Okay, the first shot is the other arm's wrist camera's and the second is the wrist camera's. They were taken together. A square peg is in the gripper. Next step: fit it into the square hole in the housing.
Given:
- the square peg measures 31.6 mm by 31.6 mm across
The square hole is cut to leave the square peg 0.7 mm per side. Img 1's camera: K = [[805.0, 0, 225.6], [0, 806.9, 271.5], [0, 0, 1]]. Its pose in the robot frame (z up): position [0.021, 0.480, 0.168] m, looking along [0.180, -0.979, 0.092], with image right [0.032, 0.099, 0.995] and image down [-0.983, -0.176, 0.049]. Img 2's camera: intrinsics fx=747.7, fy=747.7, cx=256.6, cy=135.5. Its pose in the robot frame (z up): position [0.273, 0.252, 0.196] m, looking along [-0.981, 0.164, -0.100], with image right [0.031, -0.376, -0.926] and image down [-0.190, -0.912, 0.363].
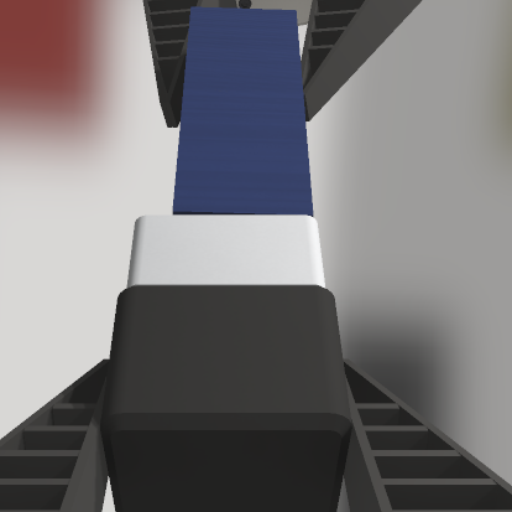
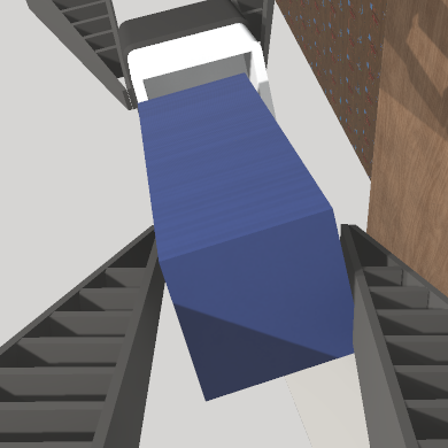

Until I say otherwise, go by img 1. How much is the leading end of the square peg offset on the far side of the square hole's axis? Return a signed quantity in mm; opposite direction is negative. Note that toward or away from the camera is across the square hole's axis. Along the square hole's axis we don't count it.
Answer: 2.5
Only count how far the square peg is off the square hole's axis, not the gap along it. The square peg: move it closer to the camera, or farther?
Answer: Closer
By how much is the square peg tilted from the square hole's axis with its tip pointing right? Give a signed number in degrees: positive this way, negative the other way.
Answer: -1.0
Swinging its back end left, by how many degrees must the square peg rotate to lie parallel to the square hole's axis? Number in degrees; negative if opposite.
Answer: 1.0
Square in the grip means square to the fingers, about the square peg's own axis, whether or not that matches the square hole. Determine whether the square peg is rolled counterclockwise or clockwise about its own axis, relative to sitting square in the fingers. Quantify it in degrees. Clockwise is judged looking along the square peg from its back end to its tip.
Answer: Counterclockwise, 13.3 deg
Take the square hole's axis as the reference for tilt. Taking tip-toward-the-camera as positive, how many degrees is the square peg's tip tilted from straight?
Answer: -3.1 degrees
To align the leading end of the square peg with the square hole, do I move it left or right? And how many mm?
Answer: Left, 3.4 mm
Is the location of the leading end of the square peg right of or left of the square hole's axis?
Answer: Right
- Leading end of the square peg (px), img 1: (240, 262)
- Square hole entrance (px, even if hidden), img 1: (226, 281)
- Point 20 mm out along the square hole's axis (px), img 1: (226, 223)
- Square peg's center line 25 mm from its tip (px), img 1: (240, 192)
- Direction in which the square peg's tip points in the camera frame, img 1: [-0.02, 0.73, -0.68]
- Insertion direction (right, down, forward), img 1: [0.00, 0.69, -0.72]
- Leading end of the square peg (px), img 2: (205, 137)
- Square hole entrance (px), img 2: (210, 115)
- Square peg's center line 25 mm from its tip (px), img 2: (217, 170)
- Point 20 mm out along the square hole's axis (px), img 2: (221, 142)
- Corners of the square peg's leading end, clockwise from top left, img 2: (137, 103), (244, 72), (269, 169), (168, 199)
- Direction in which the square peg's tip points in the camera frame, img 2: [-0.19, -0.34, 0.92]
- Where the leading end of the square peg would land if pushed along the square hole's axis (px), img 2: (201, 125)
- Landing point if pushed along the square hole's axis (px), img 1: (240, 288)
